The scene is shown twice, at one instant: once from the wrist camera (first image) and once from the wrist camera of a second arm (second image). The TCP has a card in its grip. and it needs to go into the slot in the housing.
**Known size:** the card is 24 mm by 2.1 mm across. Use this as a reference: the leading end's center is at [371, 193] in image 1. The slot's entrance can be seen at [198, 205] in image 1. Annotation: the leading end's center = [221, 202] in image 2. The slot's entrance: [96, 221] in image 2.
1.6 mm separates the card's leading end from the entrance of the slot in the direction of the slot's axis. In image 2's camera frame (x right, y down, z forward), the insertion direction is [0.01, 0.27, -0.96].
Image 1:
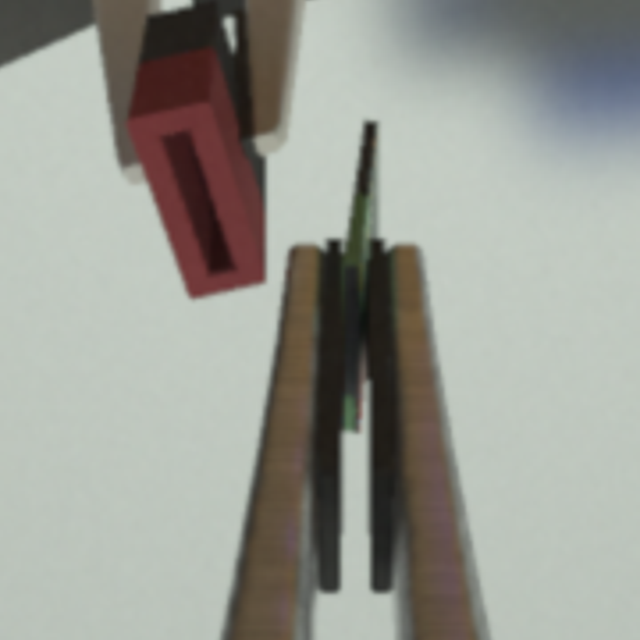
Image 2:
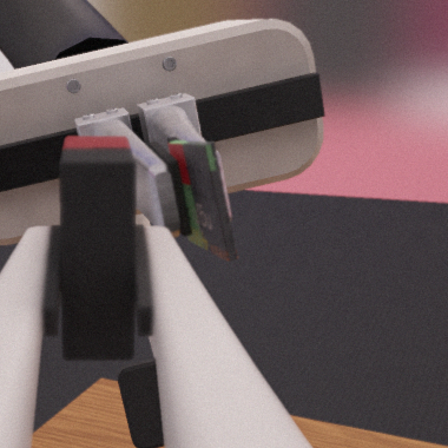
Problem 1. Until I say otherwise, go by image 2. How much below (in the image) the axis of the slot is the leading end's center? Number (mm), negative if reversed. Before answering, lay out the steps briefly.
Leading end at [221, 202], slot at [96, 221]
Gap along the axis ≈ 1.6 mm
Pushed straight in, it lands at [222, 204]
Its miss has a component of 17.2 px up in the image
Scale that way ≈ 4.91 px/mm
Offset = 17.2 / 4.91 = 3.5 mm
Answer: -3.5

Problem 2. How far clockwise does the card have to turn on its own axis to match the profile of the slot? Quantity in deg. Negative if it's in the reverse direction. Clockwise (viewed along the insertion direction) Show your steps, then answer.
Across its leading end, its midline runs from [209, 143] to [233, 260]
Matched to the slot, that would run from [221, 141] to [221, 261]
So it's rolled about 12° clockwise
Answer: -12

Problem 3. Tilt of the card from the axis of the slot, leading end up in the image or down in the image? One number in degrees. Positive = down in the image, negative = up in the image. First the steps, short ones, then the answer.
Leading end at [221, 202]
20 mm back along its center line: [195, 194]
If it were straight, that would be at [207, 182]
The difference has a component of 12.4 px down in the image
At about 4.38 px/mm, that's 12.4 / 4.38 = 2.8 mm
Its back end leans asin(2.8 / 20) = 8° that way, so its leading end points up in the image
Answer: -8

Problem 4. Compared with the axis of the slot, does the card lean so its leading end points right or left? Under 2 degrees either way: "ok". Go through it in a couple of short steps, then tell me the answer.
Leading end at [221, 202]
20 mm back along its center line: [195, 194]
If it were straight, that would be at [207, 182]
The difference has a component of 11.6 px left
At about 4.46 px/mm, that's 11.6 / 4.46 = 2.6 mm
Its back end leans asin(2.6 / 20) = 7° that way, so its leading end points right
Answer: Right
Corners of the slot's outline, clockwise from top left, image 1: [160, 137], [189, 130], [235, 269], [208, 275]
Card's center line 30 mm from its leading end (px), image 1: [352, 338]
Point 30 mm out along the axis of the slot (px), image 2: [95, 189]
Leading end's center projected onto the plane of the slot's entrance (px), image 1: [370, 185]

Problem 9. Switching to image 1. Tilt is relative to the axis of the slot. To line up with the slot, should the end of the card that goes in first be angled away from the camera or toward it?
toward
